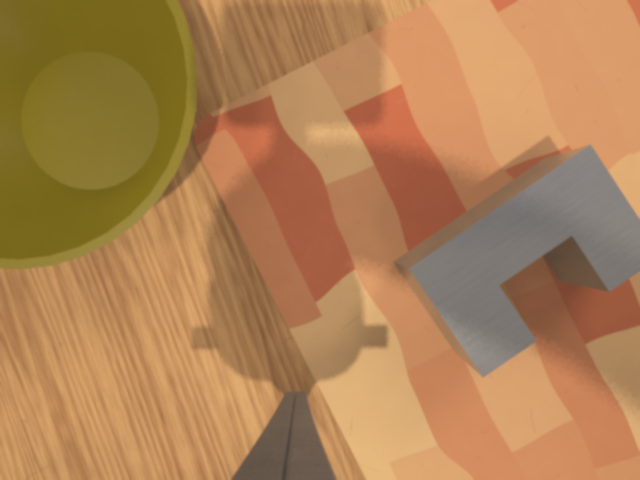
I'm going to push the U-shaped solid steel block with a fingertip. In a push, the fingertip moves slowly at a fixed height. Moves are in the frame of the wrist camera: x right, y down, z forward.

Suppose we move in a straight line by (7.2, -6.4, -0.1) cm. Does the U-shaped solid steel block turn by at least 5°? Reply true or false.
true
